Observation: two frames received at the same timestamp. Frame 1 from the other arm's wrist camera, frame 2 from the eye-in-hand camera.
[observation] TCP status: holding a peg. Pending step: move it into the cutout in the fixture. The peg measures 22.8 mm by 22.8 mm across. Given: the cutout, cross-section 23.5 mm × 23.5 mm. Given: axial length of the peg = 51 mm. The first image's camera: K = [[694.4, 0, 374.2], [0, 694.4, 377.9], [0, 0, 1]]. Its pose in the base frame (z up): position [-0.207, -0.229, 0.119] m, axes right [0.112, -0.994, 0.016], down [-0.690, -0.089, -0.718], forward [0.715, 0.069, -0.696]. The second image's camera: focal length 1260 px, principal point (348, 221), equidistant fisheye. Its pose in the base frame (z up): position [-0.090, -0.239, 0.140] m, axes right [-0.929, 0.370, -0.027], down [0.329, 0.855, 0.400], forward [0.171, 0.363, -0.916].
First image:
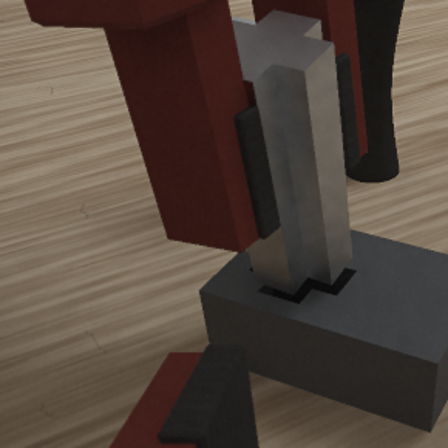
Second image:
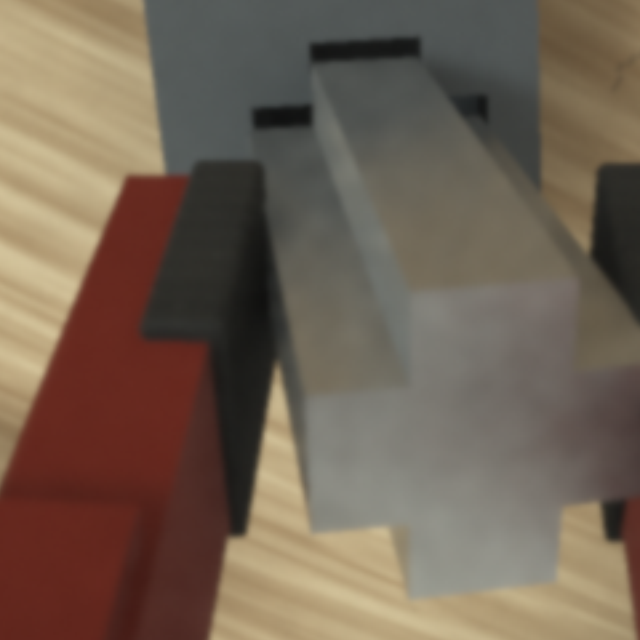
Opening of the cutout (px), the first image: (302, 270)
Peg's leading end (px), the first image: (300, 256)
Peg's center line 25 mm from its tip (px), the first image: (284, 167)
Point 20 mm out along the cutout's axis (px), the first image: (297, 194)
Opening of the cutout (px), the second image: (372, 152)
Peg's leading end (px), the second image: (366, 171)
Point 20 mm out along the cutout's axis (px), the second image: (370, 233)
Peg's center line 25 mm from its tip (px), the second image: (413, 277)
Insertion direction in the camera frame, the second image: [0.03, -0.40, 0.92]
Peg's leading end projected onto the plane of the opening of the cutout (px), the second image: (366, 159)
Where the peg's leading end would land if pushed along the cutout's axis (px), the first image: (300, 268)

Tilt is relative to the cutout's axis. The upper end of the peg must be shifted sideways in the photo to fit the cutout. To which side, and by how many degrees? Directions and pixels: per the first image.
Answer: Right, 4°

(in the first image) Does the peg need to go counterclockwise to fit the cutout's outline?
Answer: Yes

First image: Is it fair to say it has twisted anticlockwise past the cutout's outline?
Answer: No

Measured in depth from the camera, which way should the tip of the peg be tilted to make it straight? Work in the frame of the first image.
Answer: Toward the camera

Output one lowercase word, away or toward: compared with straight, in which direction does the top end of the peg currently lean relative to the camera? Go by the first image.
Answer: toward

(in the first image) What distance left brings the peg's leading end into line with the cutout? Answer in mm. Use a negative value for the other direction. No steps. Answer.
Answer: -0.4

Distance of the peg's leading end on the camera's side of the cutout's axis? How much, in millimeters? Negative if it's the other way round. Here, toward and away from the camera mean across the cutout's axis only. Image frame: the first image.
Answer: -0.9
